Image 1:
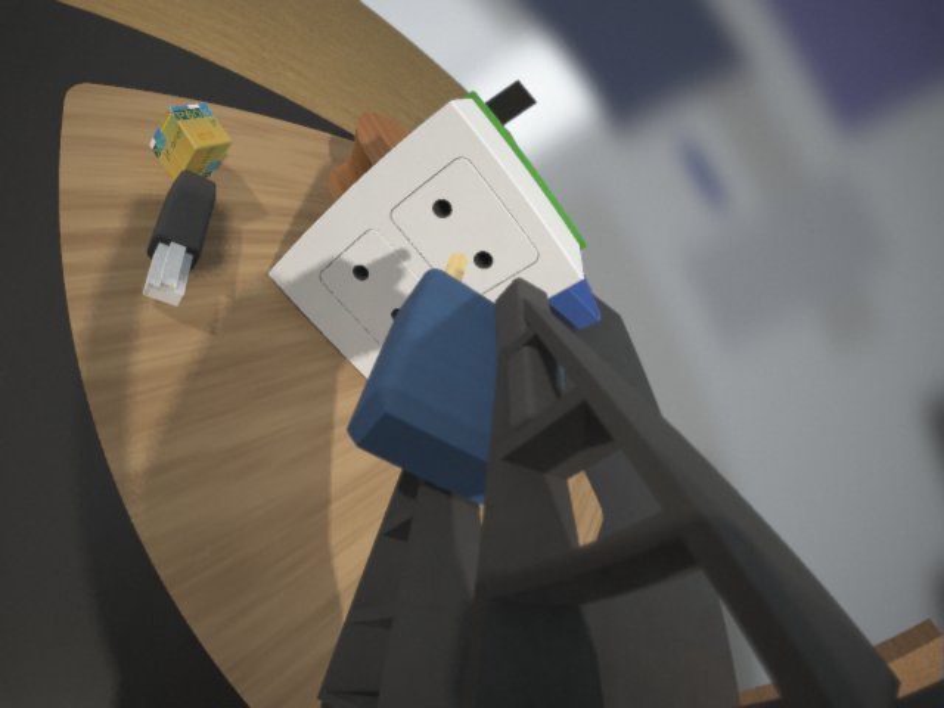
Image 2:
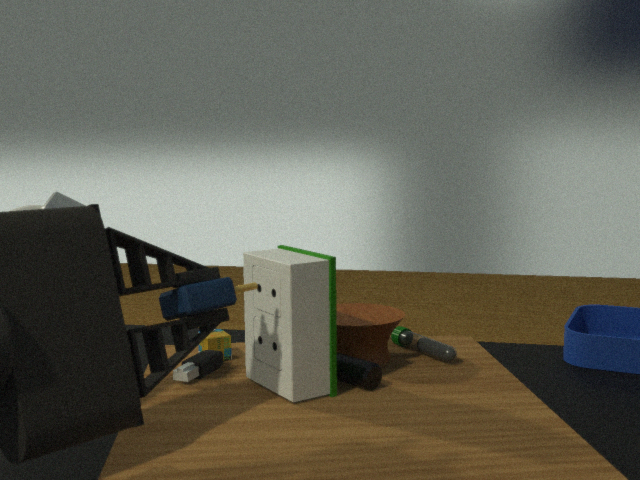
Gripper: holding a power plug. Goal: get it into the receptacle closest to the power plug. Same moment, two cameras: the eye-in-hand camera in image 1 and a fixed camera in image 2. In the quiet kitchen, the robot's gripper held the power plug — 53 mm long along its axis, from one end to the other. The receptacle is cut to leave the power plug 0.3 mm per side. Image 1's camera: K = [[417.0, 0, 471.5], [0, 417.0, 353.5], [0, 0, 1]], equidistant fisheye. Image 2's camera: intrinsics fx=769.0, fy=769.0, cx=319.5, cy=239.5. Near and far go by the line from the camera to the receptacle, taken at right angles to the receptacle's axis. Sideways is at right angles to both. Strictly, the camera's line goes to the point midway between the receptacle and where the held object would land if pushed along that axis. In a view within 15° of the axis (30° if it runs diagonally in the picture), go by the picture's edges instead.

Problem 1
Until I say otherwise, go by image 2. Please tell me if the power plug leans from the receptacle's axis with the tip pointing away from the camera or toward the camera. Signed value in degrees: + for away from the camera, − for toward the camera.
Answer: 6
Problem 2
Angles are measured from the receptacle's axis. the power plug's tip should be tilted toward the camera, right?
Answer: yes
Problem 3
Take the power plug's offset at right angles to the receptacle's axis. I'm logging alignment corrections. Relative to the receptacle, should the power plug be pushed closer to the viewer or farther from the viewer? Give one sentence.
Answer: It should be pushed farther from the viewer.
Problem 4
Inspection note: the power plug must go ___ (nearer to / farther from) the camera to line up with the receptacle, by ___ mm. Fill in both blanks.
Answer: Farther from, 11.2 mm
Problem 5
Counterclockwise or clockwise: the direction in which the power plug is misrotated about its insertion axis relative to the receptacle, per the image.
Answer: counterclockwise
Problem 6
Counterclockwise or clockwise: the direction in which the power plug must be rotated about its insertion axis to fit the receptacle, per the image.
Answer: clockwise
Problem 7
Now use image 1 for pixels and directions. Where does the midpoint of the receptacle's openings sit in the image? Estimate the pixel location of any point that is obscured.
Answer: (463, 234)
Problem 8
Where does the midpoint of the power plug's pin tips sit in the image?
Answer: (491, 279)
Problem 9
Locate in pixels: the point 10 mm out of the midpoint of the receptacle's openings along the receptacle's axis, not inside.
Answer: (455, 247)
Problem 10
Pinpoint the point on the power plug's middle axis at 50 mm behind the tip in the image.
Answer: (456, 452)
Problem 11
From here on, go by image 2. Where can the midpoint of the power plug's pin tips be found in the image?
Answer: (247, 288)
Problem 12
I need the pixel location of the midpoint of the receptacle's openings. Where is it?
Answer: (266, 290)
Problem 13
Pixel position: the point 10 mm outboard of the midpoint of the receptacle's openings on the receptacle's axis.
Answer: (252, 292)
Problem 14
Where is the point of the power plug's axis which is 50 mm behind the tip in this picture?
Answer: (176, 303)
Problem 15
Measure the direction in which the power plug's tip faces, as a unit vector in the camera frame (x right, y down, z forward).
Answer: [0.76, -0.14, 0.63]
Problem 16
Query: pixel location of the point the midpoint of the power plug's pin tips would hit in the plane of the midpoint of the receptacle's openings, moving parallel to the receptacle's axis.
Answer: (274, 284)
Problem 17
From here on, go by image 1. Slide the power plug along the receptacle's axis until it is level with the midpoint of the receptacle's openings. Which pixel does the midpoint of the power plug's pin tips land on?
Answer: (500, 251)
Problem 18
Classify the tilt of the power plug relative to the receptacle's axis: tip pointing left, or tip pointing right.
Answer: left
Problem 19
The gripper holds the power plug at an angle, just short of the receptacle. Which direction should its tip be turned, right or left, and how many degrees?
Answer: Right, 4 degrees
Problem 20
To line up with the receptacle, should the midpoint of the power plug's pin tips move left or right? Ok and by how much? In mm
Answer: left, 11.6 mm
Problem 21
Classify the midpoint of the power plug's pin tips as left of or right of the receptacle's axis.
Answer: right
